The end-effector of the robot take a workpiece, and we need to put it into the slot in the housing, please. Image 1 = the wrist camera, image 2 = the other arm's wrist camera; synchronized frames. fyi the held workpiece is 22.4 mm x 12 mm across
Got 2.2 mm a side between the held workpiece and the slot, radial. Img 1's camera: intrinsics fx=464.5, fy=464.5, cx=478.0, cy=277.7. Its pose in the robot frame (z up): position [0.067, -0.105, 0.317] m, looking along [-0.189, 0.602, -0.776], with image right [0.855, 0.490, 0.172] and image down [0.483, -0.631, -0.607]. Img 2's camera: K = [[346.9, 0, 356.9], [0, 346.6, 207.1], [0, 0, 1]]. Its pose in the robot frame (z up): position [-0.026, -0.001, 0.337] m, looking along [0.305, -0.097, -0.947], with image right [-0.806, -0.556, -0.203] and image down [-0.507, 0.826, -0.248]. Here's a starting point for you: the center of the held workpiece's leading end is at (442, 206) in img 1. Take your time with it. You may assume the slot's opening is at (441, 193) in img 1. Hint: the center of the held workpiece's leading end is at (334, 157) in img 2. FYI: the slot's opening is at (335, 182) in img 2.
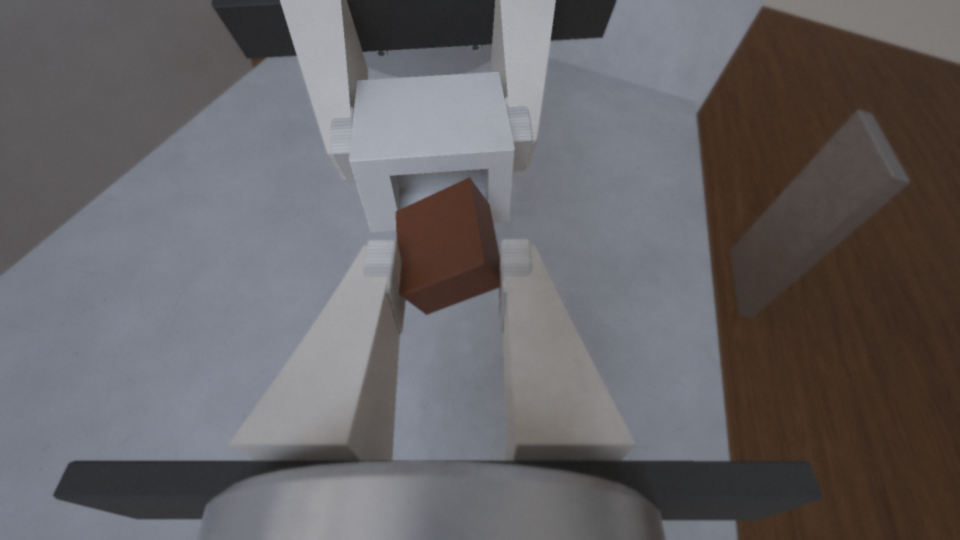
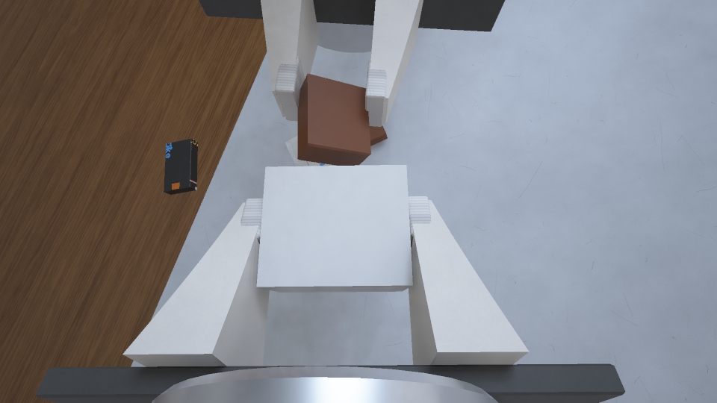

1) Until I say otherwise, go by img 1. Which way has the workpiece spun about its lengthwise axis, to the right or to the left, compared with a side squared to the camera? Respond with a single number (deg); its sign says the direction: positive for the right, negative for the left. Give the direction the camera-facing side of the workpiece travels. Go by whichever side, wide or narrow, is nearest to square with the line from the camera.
-25
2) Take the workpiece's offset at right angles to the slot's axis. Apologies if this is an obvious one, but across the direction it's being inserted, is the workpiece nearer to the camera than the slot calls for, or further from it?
nearer
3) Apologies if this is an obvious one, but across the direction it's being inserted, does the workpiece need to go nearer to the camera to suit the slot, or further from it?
further
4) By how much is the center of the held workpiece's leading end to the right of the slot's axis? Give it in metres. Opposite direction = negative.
0.000
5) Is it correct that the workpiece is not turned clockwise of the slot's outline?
Yes
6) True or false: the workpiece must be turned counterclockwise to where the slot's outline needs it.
False
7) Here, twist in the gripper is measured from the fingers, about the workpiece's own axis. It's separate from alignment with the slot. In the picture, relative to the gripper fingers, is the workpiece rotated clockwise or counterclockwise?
It's rotated counterclockwise.
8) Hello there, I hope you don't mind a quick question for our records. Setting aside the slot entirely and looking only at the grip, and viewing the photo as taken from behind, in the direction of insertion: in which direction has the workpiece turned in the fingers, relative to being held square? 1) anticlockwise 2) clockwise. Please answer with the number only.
1
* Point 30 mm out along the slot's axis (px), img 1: (447, 280)
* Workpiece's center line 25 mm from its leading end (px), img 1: (452, 283)
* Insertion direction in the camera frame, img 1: [-0.09, -0.82, 0.57]
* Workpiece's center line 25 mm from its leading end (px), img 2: (332, 95)
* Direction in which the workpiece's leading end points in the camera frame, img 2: [0.05, 0.95, -0.31]
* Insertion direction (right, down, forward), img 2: [0.01, 0.96, -0.29]
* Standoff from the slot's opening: 0.008 m
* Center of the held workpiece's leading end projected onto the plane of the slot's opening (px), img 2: (333, 178)
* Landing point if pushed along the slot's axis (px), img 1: (441, 186)
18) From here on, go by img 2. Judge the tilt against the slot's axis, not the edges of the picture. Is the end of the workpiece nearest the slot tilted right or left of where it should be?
right
